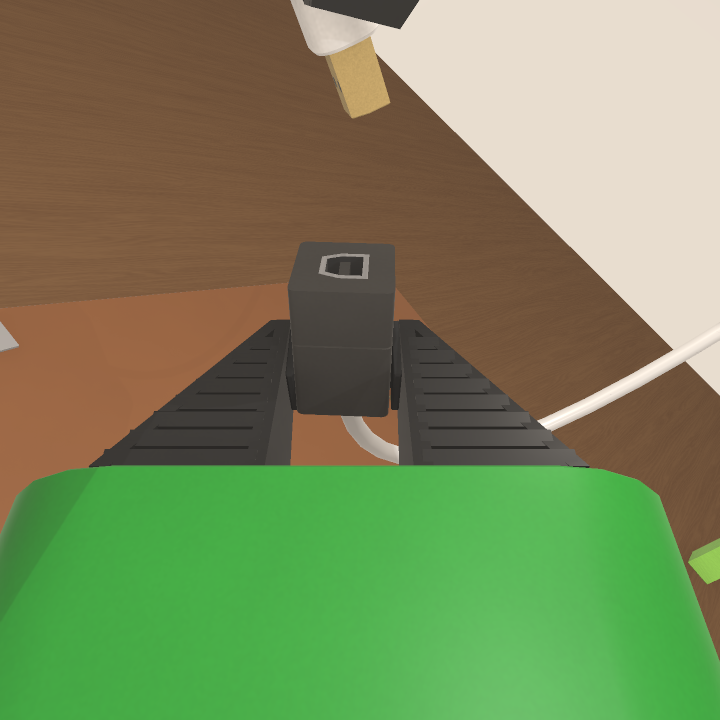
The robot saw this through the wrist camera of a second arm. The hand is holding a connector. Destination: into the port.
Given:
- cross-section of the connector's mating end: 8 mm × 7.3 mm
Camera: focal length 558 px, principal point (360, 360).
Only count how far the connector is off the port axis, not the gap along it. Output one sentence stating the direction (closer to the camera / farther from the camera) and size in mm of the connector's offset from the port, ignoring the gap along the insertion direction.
The connector is 5.8 mm farther from the camera.
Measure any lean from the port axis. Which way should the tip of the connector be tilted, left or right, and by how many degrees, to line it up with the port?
Left, 19.9 degrees
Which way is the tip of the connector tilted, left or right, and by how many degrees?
Right, 19.9 degrees
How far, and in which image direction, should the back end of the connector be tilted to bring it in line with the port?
19.9° to the right
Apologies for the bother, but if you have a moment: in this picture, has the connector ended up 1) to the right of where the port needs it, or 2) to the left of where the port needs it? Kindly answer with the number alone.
1
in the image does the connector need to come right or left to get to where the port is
left
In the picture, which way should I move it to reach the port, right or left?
left
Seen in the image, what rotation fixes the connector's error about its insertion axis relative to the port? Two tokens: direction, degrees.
clockwise 17.8
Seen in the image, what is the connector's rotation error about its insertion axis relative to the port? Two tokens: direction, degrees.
anticlockwise 17.8
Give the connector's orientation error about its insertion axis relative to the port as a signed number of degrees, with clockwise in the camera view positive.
-17.8°
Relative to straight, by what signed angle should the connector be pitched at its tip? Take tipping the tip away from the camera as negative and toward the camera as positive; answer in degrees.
+8.0°
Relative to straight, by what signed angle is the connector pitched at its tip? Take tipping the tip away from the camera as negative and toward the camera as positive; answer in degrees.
-8.0°
